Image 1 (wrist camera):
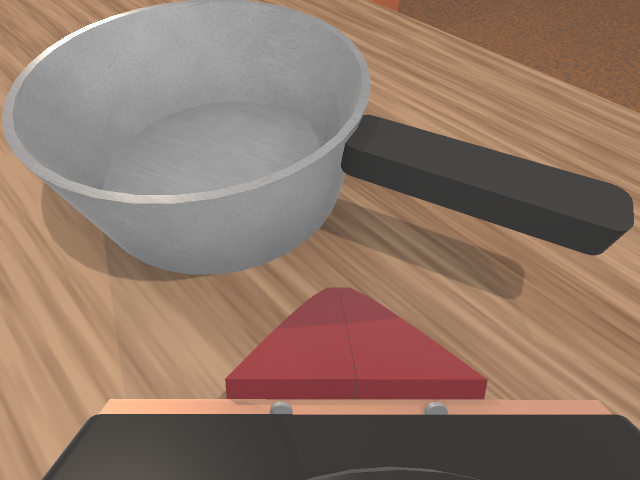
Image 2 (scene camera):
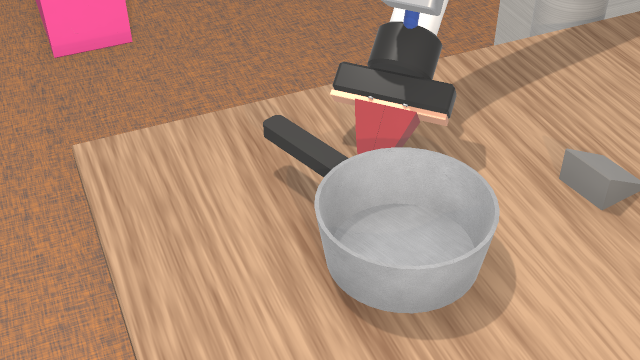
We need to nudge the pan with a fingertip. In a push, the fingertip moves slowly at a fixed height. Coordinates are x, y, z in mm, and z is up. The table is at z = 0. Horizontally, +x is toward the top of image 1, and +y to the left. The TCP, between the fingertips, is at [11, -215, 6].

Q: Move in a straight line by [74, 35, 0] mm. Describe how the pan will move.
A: It slides, and turns counterclockwise by about 10° (seen from above).
